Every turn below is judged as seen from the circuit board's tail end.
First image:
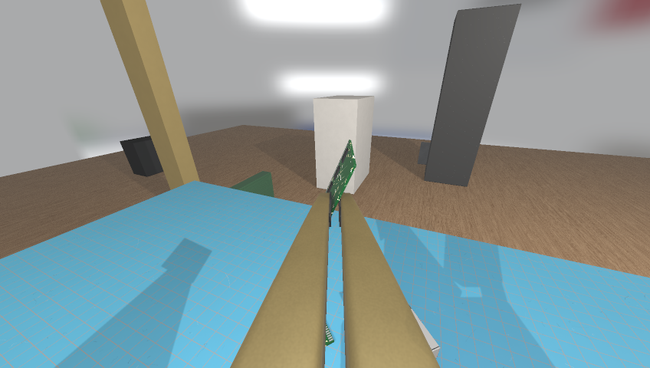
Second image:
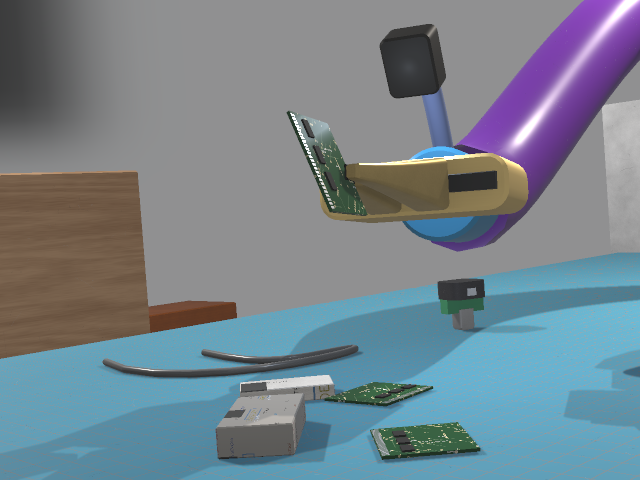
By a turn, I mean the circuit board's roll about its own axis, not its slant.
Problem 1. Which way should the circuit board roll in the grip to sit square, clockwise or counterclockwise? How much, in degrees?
22.2° counterclockwise
